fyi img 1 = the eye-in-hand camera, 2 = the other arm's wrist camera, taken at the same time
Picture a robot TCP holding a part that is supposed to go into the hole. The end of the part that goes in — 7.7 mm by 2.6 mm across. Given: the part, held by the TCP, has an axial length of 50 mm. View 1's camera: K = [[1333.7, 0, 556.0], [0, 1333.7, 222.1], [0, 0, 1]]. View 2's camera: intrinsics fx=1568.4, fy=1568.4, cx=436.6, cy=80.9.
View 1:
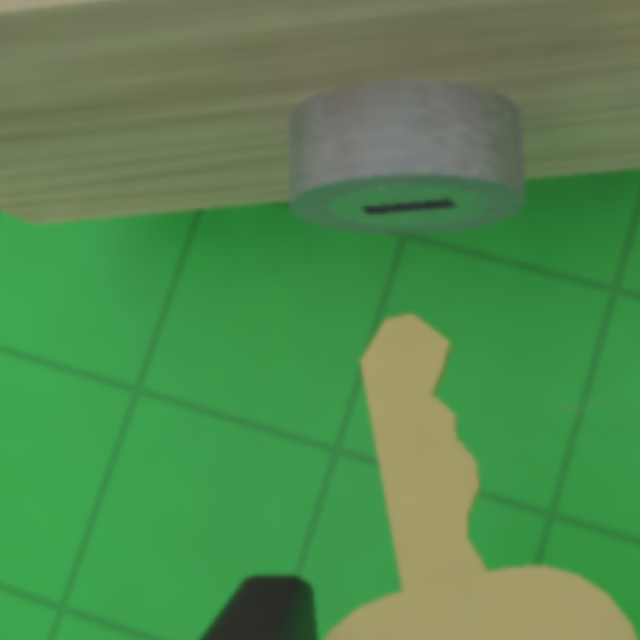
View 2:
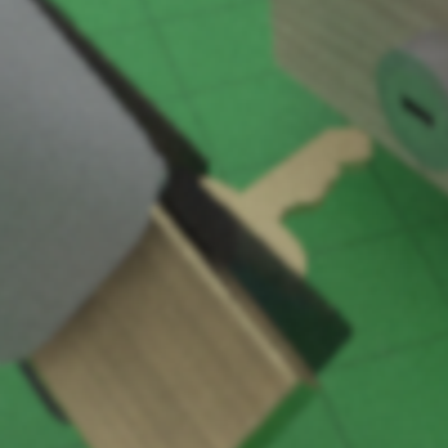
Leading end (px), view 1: (400, 319)
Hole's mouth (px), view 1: (409, 206)
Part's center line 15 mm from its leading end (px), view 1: (434, 494)
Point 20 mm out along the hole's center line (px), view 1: (414, 440)
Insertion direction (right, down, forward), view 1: [-0.05, -0.97, 0.24]
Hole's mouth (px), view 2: (417, 111)
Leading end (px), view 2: (362, 138)
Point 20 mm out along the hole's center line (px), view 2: (311, 169)
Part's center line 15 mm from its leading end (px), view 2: (292, 191)
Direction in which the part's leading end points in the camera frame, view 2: [0.62, -0.47, 0.62]
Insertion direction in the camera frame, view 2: [0.75, -0.40, 0.53]
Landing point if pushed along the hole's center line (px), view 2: (413, 111)
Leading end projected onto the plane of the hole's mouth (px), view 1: (398, 209)

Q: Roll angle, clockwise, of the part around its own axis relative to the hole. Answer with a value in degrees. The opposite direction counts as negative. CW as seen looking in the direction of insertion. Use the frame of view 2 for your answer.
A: 10

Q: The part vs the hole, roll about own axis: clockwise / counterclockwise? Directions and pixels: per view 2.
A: Clockwise

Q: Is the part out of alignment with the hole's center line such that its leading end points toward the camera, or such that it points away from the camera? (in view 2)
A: Away

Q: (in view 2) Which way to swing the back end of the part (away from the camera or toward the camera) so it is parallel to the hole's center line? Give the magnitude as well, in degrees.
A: 7° away

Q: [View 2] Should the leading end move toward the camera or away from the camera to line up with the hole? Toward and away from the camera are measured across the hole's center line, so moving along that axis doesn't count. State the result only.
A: Toward

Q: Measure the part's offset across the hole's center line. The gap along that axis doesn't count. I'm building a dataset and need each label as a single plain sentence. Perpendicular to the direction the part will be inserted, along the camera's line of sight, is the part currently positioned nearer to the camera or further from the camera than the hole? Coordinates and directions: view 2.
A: It is positioned further from the camera.

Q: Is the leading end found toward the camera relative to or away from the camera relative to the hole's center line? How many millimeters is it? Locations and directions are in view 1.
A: 1.0 mm away
